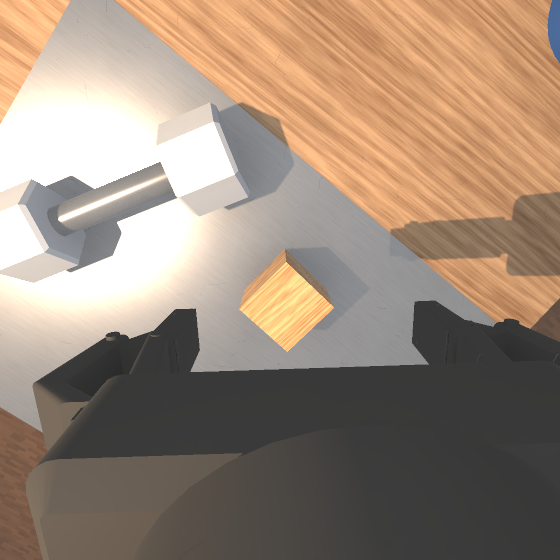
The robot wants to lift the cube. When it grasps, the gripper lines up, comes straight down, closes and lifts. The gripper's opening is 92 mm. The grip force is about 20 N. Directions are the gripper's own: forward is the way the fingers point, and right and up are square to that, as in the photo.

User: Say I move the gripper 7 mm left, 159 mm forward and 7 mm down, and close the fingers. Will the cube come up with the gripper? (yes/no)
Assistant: no

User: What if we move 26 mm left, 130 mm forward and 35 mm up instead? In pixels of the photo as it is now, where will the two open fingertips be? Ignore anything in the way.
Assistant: (193, 216) and (319, 212)

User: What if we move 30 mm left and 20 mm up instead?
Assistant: (121, 286) and (343, 278)

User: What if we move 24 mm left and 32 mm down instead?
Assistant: (149, 396) and (354, 390)

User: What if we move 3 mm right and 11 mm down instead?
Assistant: (207, 353) and (418, 346)
